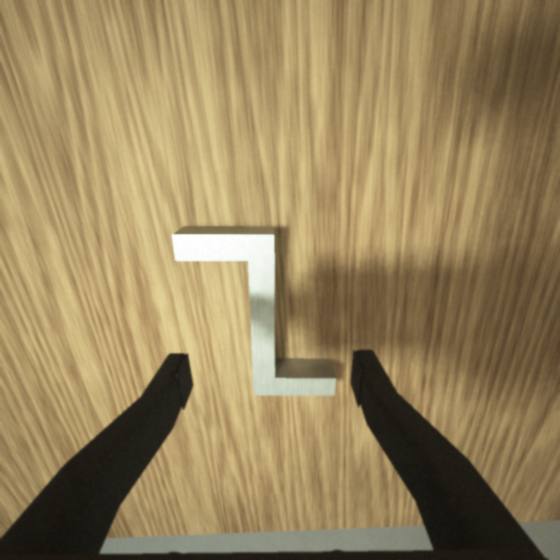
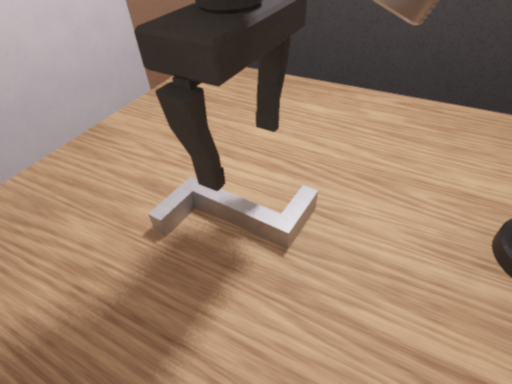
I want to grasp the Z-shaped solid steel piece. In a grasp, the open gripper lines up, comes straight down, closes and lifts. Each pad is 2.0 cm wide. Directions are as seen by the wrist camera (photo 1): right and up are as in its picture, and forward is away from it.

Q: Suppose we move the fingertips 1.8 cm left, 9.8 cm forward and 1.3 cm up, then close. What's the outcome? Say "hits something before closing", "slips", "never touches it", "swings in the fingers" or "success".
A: success
